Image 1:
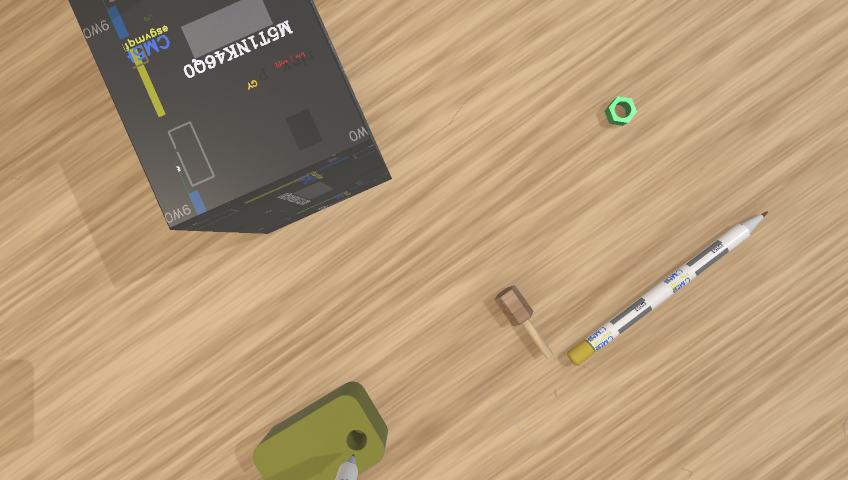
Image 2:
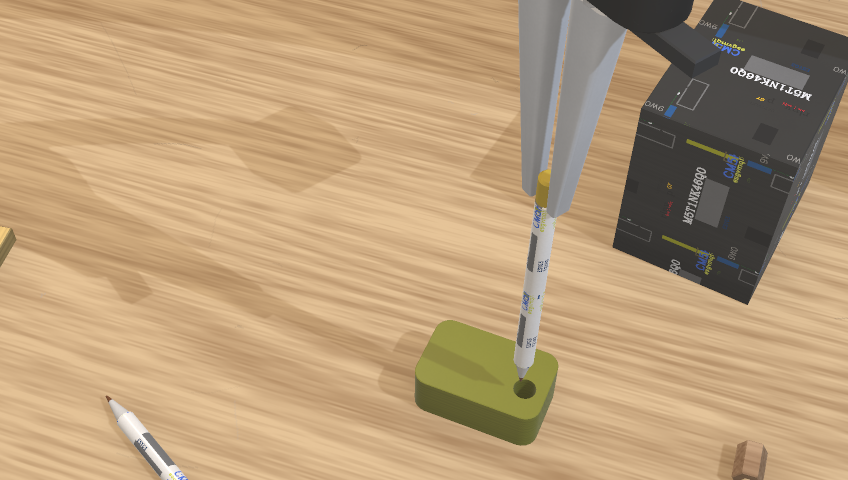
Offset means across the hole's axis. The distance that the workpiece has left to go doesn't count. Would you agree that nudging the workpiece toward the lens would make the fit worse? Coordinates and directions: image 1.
No
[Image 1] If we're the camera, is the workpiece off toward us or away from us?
away from us
